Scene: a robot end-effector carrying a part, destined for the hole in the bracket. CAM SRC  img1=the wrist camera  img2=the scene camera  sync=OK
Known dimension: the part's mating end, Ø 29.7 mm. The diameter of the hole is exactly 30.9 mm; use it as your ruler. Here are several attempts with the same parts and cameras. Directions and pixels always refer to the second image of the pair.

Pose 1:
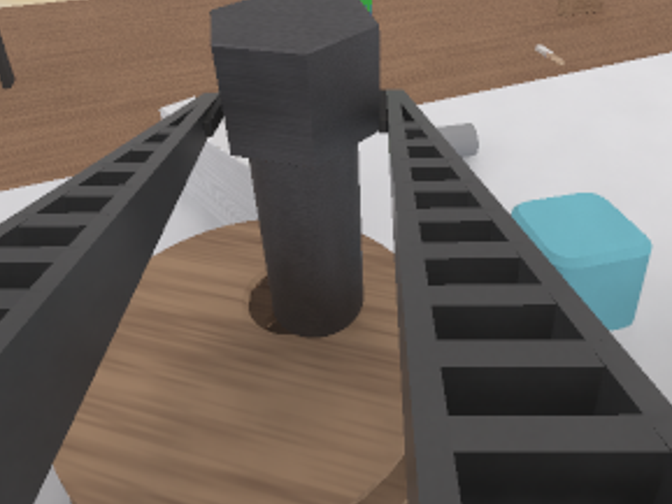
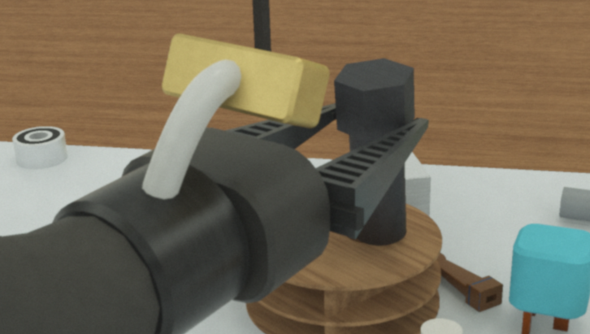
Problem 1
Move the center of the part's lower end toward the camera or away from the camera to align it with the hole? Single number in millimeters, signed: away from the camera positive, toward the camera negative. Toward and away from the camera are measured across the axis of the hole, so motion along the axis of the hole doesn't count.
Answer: +8
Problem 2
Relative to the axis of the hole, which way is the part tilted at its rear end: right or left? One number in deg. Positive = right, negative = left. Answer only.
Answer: -3
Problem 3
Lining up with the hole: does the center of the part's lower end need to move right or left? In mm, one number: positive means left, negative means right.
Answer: +5
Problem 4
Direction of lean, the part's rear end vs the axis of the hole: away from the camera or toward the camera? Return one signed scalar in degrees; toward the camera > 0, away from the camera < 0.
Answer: +5
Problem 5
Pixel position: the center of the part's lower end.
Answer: x=380, y=231
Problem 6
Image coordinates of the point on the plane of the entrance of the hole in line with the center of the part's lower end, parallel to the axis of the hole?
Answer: x=380, y=236
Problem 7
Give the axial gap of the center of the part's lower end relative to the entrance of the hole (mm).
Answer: 3

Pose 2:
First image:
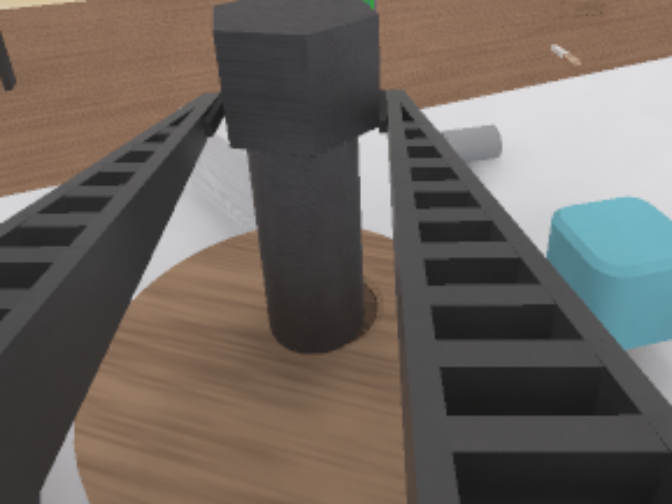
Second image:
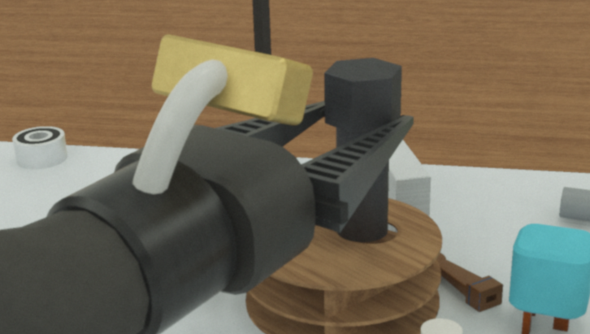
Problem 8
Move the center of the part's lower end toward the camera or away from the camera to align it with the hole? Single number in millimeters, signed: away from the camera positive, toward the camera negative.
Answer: +2
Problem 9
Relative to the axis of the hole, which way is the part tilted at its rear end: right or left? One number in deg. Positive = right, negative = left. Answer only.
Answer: 0
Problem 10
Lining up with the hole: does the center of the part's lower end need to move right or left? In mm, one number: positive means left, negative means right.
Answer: -5
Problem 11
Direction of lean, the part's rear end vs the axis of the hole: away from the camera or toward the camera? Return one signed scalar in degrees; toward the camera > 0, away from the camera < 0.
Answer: -1
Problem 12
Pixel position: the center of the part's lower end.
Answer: x=362, y=230
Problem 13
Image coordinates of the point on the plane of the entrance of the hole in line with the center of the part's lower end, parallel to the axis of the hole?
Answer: x=362, y=230
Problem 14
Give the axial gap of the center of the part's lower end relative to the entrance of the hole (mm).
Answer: 0

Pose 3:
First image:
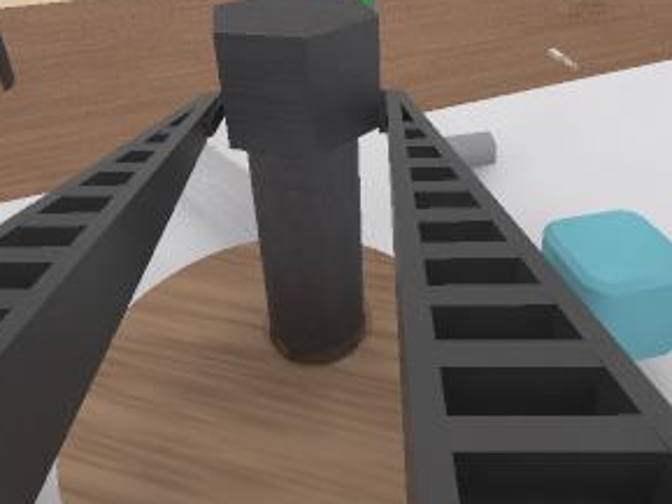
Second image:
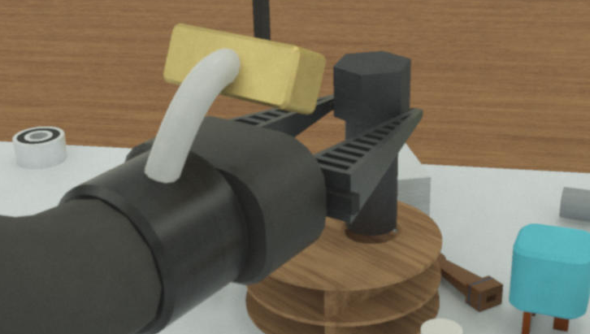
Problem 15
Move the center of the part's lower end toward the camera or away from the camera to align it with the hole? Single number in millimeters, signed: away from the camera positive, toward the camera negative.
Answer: 0
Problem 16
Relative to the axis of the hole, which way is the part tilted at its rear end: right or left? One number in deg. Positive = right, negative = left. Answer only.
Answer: 0
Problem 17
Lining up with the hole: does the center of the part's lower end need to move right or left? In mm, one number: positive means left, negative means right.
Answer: 0
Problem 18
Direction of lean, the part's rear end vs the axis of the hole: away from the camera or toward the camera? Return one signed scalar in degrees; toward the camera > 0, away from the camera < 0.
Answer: 0
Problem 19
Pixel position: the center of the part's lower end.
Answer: x=371, y=223
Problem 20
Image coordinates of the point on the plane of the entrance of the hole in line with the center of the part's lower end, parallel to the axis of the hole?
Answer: x=371, y=229
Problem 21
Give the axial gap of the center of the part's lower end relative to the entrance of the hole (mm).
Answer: 4
